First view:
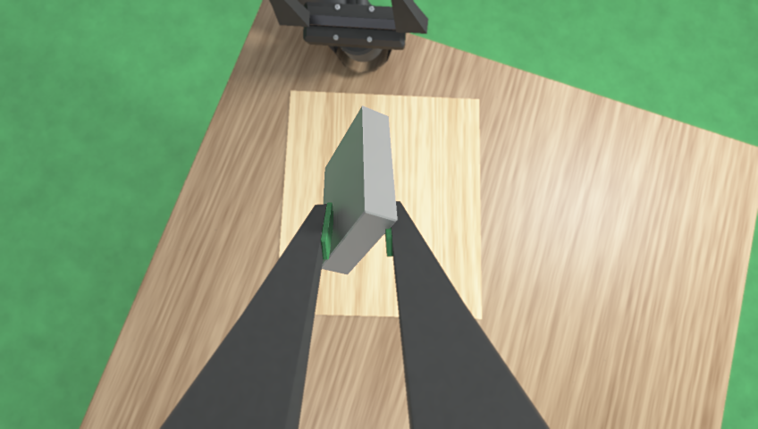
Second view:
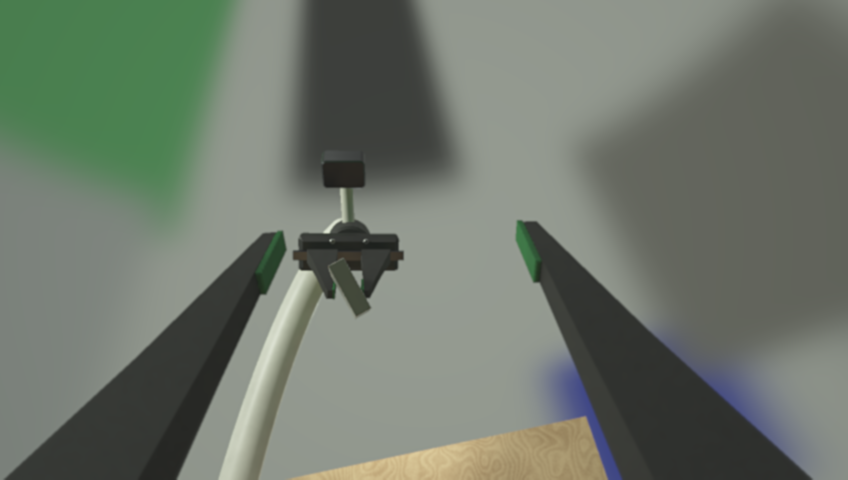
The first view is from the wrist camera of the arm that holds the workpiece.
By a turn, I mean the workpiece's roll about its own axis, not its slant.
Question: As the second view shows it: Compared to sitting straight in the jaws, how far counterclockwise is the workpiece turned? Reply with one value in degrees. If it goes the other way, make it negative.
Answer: 29
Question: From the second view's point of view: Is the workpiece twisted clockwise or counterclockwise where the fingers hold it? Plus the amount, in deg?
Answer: counterclockwise, 29 degrees
